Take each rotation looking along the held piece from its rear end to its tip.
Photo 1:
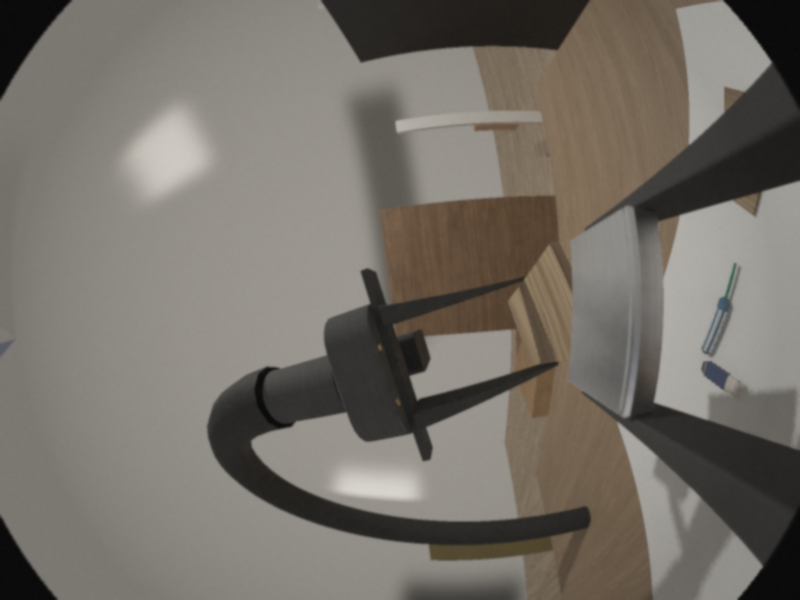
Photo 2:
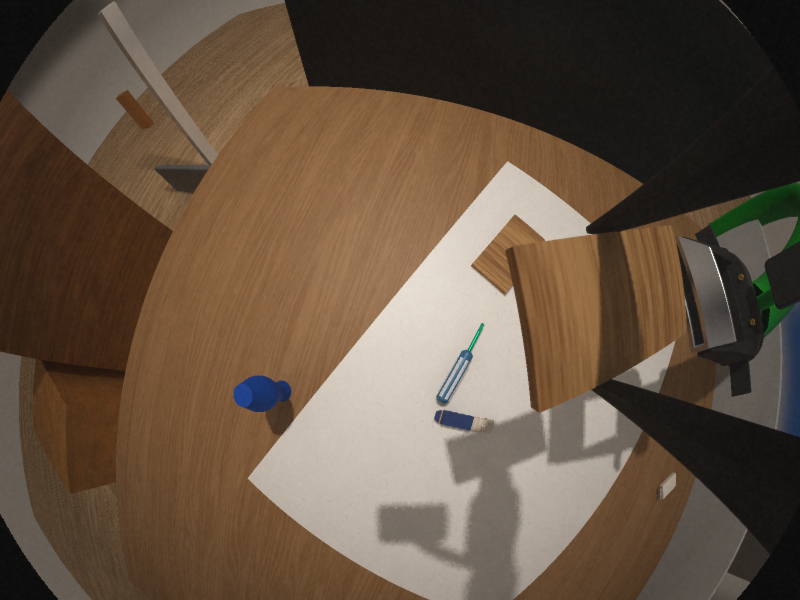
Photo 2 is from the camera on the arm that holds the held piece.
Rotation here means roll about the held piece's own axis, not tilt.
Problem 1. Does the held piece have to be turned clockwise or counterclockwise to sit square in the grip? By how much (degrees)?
1° clockwise
